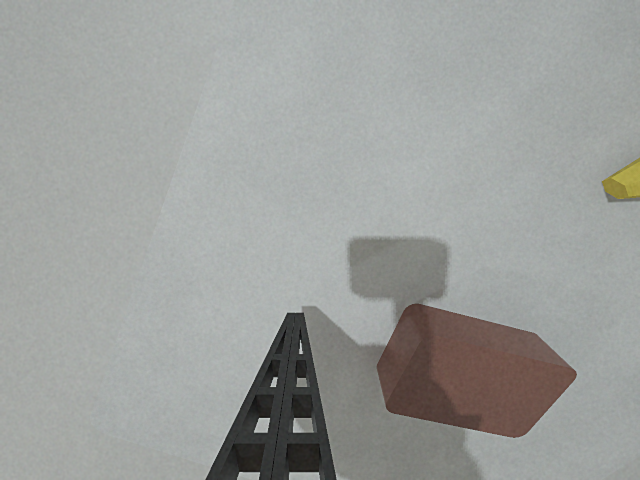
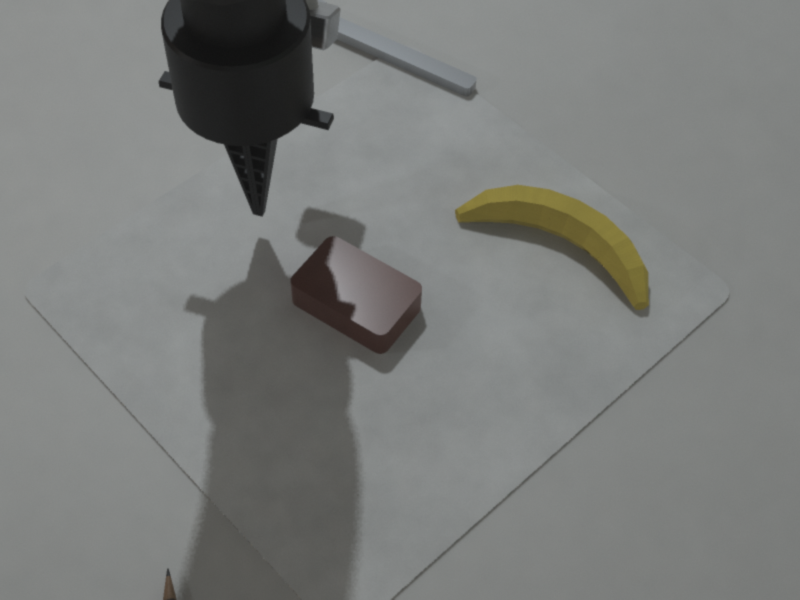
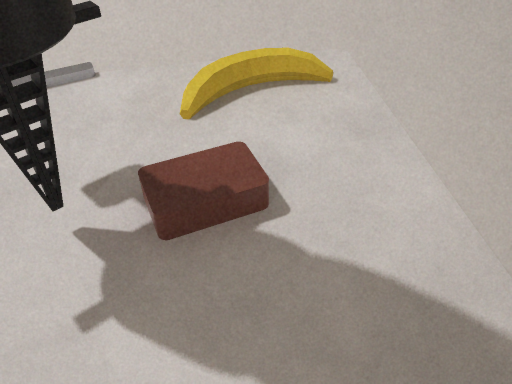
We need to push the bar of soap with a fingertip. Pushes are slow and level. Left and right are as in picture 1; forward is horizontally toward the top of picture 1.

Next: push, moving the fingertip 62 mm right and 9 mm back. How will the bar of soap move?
It slides, and turns clockwise by about 10° (seen from above).

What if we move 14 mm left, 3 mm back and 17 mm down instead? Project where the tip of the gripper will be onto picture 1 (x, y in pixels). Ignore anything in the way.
[270, 299]

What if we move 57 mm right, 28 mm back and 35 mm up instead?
[454, 449]

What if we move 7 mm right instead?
[312, 317]
